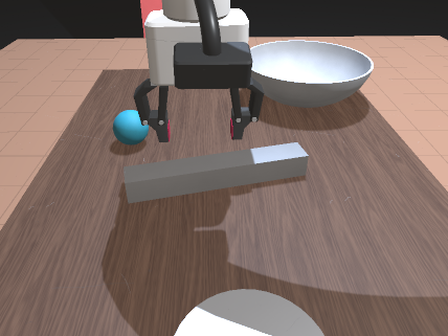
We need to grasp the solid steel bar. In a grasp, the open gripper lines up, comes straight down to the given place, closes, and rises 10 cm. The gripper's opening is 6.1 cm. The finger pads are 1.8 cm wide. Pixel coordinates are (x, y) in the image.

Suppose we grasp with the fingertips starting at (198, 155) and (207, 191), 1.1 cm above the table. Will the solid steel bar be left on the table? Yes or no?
No
